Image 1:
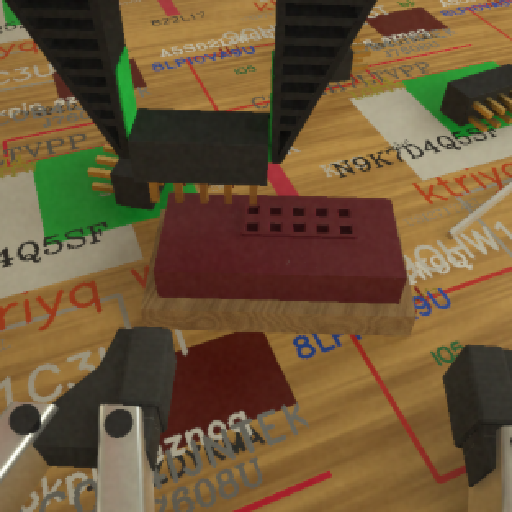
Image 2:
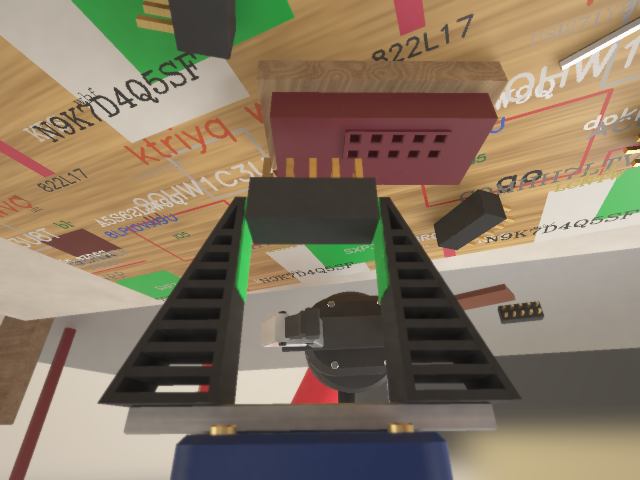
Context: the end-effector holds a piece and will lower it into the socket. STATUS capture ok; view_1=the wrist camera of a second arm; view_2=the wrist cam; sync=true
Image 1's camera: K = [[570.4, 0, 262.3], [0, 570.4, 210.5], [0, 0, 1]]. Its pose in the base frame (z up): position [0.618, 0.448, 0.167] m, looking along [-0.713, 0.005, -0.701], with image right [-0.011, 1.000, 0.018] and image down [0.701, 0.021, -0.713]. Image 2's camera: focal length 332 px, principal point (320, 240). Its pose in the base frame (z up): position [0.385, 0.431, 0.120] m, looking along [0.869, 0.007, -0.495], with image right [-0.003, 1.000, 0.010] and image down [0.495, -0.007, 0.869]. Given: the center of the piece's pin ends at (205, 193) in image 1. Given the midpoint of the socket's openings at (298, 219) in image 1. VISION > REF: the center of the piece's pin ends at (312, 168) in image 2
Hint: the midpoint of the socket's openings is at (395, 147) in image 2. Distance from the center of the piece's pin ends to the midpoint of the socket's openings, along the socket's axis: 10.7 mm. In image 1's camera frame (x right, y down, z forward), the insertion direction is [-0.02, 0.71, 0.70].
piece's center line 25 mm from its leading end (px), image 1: (201, 132)
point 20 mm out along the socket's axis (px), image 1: (302, 175)
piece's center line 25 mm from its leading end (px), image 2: (312, 226)
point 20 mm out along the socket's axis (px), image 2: (402, 188)
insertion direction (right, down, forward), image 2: [-0.01, -0.87, 0.49]
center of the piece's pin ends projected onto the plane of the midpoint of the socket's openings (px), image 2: (312, 146)
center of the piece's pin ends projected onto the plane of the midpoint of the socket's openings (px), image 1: (207, 215)
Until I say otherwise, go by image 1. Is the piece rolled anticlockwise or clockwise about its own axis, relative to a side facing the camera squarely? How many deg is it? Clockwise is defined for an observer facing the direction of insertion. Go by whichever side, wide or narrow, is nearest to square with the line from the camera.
clockwise, 8 degrees
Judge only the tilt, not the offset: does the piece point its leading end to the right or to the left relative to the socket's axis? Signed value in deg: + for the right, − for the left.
0
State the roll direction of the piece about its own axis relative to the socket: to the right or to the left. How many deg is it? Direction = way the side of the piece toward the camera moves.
0 degrees
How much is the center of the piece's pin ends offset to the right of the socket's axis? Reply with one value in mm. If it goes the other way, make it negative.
-31.7
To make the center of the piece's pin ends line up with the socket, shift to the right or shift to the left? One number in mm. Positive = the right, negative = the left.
31.7
